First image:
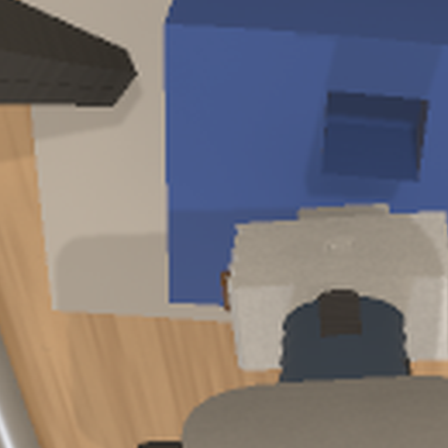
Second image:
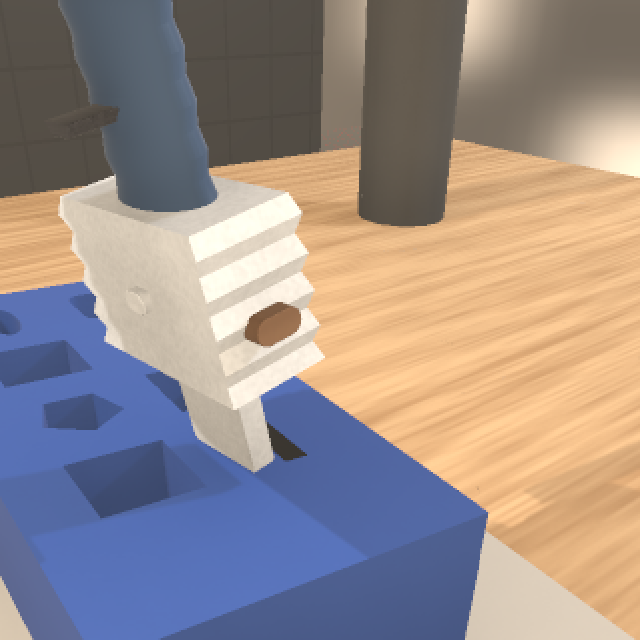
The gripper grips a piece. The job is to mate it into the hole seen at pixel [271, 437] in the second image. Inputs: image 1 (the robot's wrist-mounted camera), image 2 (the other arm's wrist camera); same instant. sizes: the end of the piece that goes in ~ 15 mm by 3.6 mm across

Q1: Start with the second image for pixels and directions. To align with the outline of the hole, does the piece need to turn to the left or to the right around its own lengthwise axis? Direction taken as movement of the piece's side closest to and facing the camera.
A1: left
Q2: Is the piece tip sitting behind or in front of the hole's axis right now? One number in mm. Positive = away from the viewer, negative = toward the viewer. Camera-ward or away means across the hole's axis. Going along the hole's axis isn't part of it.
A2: -7.3
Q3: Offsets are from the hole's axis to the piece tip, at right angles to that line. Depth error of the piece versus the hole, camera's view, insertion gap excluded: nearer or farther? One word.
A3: nearer
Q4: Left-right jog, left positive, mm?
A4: -5.8 mm
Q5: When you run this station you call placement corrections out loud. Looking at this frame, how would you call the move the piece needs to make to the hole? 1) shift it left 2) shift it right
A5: 2
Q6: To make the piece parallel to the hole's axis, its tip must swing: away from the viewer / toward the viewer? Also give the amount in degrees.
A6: toward, 4 degrees
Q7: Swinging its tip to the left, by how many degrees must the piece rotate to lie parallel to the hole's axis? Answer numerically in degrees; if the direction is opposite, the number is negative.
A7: 11
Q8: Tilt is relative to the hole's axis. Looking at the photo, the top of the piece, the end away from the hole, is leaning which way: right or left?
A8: left
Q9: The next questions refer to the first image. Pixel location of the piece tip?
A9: [343, 215]
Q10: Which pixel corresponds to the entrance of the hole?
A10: [361, 249]
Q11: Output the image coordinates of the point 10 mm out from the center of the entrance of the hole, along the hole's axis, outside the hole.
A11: [359, 286]
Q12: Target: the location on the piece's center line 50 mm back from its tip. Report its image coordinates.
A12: [343, 374]
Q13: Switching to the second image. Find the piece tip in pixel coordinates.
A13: [234, 449]
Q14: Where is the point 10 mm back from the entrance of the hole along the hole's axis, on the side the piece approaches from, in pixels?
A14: [271, 378]
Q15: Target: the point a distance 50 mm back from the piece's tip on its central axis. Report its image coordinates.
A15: [131, 63]
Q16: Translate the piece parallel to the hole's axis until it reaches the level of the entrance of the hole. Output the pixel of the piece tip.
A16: [235, 461]
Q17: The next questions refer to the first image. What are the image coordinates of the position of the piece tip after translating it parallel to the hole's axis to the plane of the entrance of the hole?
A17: [344, 208]
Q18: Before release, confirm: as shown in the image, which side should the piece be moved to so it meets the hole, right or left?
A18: Right
